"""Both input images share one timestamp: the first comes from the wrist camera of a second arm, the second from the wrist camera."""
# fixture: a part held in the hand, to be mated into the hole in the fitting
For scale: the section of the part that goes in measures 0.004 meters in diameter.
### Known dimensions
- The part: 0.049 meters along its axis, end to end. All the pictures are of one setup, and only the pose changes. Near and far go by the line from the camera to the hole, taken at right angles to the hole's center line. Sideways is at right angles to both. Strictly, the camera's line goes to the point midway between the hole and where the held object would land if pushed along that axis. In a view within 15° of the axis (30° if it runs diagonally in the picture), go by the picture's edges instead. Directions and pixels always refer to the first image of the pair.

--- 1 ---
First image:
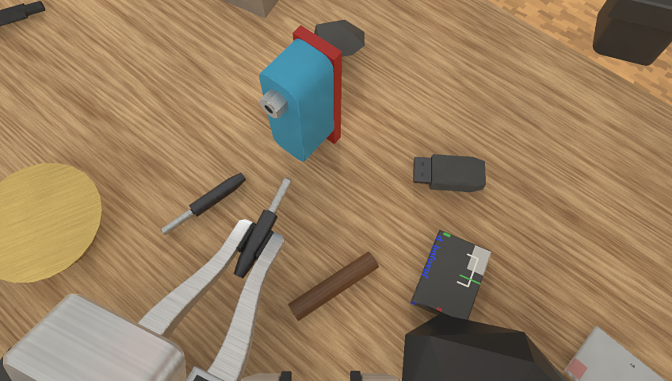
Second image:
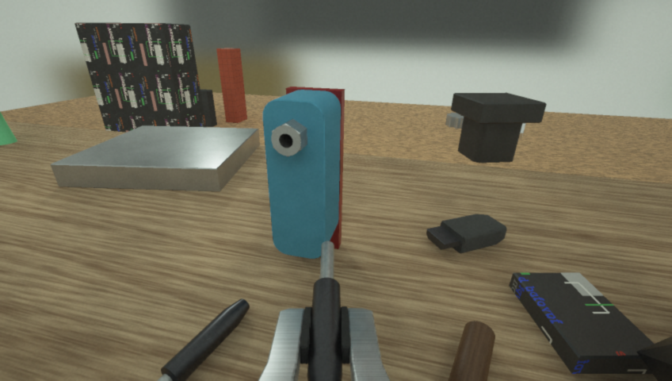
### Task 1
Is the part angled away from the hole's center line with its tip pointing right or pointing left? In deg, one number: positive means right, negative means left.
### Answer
-15
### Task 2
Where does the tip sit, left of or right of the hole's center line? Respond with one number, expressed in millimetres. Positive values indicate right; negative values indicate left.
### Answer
27.3
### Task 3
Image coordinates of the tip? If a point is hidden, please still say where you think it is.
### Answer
(288, 179)
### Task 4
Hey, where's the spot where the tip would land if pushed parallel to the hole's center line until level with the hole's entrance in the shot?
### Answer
(303, 163)

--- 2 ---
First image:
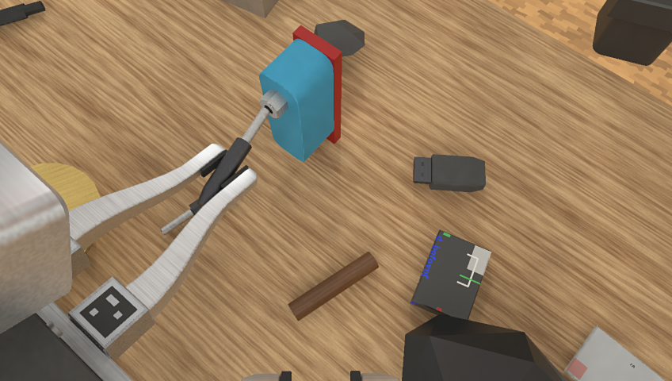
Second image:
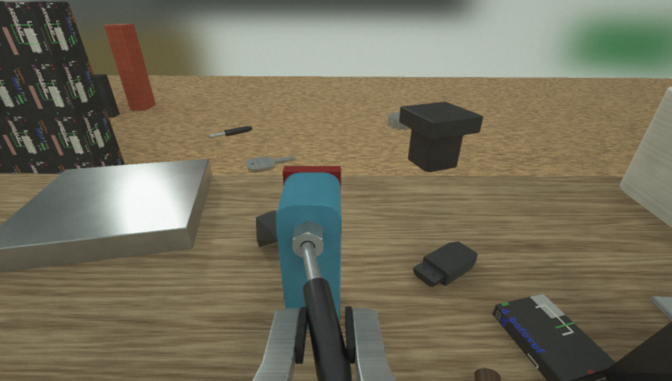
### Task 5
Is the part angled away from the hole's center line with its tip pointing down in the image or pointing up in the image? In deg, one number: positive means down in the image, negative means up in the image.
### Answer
-10
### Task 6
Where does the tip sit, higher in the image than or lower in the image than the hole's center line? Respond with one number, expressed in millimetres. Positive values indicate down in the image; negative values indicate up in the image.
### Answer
-0.6
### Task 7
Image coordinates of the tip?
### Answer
(266, 109)
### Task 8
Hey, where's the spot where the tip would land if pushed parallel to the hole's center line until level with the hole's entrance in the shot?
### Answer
(268, 107)
